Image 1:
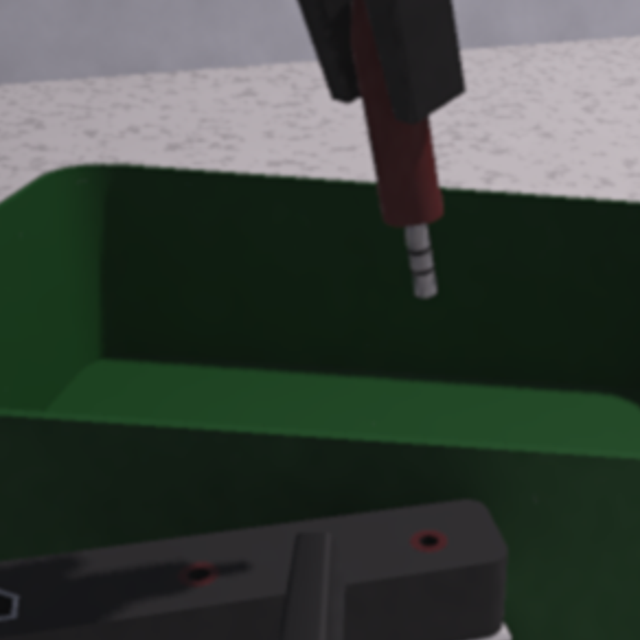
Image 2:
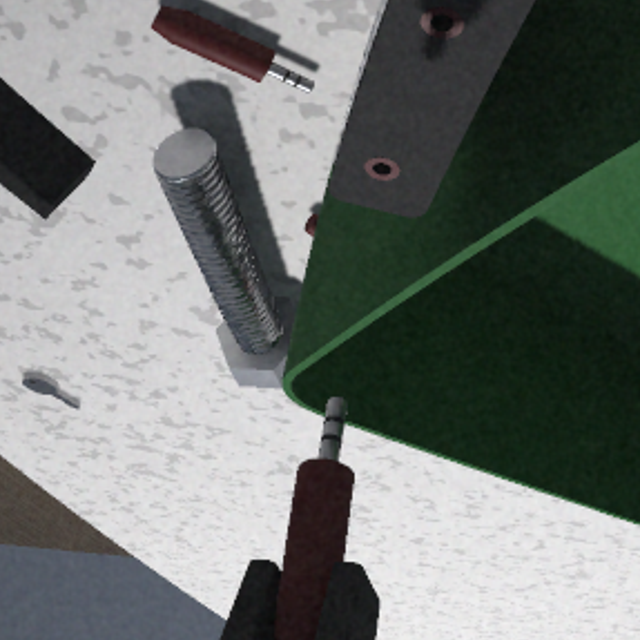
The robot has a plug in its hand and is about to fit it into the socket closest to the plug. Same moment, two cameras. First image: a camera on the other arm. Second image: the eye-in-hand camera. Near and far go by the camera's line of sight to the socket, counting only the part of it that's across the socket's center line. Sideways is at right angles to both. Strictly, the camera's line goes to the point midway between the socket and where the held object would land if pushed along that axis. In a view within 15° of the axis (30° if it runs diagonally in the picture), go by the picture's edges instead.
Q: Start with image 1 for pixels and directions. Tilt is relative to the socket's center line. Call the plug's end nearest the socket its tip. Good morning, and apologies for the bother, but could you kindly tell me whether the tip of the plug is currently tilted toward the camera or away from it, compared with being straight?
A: Away
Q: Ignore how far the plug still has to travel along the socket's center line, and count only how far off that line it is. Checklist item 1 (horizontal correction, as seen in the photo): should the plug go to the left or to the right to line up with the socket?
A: Right
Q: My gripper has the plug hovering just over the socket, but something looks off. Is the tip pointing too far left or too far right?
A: Too far right.
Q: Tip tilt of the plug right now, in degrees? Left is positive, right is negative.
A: -9°
